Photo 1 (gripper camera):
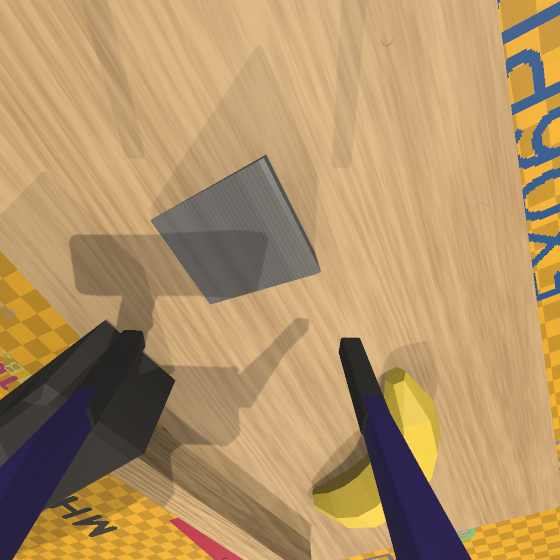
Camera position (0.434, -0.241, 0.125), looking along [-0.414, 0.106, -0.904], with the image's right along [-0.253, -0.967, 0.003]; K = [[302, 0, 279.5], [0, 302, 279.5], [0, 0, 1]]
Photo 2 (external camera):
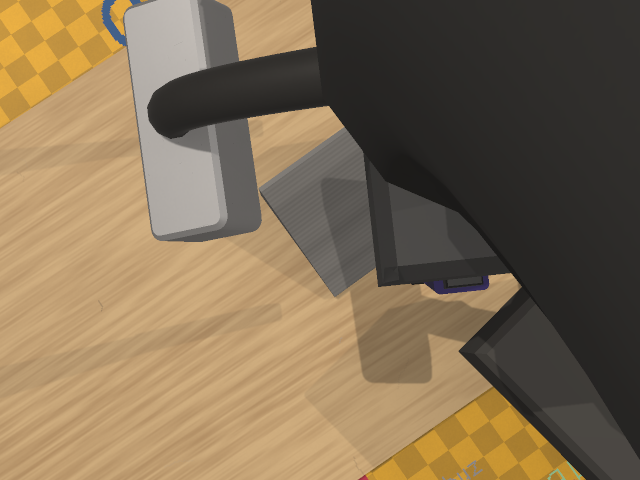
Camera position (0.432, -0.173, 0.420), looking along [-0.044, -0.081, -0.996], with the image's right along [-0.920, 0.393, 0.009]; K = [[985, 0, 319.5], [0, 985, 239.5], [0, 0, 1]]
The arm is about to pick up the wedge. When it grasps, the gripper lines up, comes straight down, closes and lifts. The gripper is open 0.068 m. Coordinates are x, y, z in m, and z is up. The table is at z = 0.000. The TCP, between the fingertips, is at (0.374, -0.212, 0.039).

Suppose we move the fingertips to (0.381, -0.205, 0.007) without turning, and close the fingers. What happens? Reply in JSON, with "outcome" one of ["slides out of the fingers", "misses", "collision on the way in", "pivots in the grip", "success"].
{"outcome": "slides out of the fingers"}

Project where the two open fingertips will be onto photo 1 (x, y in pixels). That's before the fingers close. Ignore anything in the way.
(153, 285) and (308, 291)
